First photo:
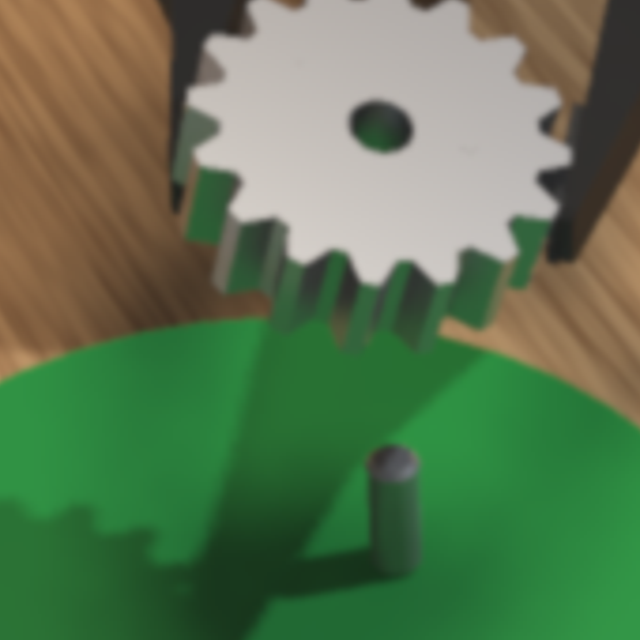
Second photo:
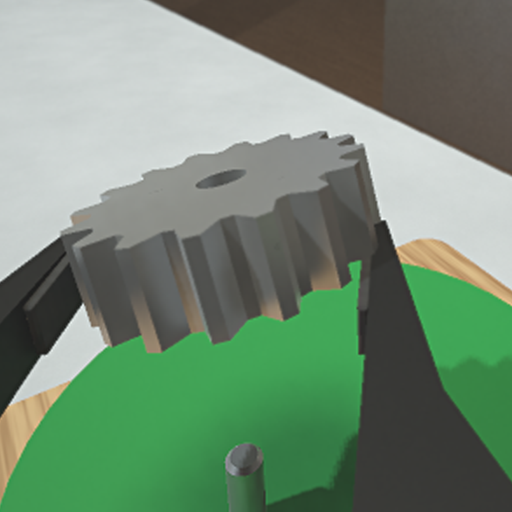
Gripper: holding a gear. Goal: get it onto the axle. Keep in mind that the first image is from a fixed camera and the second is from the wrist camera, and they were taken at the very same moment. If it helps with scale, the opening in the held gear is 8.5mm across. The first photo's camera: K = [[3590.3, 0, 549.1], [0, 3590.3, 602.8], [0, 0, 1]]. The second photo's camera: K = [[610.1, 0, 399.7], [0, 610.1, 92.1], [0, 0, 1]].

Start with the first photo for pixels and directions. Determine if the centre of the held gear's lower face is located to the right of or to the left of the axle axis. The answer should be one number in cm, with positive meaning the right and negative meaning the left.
-0.3
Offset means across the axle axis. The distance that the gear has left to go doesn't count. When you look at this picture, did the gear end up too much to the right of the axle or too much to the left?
left
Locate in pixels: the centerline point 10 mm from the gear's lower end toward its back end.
(373, 152)
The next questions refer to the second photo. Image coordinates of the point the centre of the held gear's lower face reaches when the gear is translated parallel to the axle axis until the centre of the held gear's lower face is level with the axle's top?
(257, 459)
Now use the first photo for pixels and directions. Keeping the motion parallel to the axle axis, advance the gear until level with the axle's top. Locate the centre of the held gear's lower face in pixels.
(373, 451)
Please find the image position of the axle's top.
(392, 458)
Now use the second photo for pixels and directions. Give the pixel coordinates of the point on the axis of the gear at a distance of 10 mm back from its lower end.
(229, 208)
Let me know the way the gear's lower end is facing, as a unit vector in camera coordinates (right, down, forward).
[0.20, 0.96, 0.19]
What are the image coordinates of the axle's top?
(243, 455)
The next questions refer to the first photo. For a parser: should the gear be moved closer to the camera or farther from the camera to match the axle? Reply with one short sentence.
It should be moved closer to the camera.
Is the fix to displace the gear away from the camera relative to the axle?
No
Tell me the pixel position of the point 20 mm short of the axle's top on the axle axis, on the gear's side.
(387, 354)
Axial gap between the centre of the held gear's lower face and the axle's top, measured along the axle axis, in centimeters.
4.6 cm
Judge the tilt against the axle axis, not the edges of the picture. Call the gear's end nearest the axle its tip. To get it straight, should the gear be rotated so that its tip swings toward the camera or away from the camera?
Toward the camera
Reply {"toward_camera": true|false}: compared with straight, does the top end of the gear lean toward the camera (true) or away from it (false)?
{"toward_camera": true}
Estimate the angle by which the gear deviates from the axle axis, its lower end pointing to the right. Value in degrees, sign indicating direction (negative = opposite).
-11
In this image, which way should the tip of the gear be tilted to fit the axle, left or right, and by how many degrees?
Right, 11 degrees
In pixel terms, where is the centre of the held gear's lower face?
(360, 200)
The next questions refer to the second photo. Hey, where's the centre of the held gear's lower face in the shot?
(244, 262)
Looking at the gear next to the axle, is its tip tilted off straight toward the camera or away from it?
Its tip is tilted off toward the camera.
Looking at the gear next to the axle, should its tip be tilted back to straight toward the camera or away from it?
Its tip should be tilted back away from the camera.
